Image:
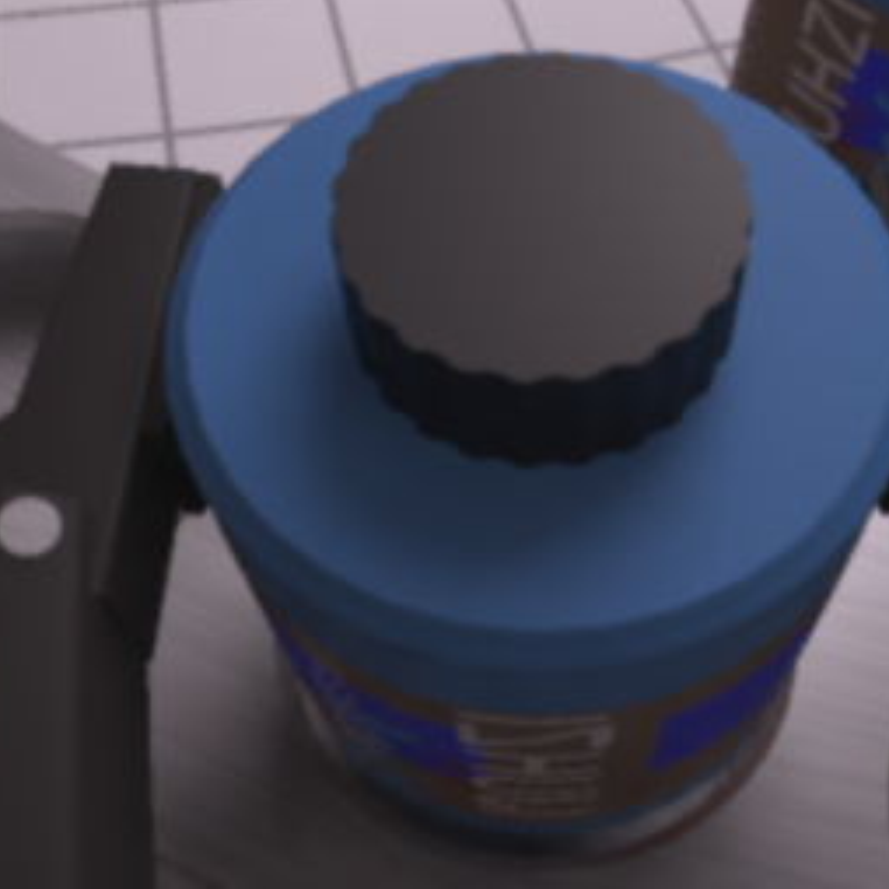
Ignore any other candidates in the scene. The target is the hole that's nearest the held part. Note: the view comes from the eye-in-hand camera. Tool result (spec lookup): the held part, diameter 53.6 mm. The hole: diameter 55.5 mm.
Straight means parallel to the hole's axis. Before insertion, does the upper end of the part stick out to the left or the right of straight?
left
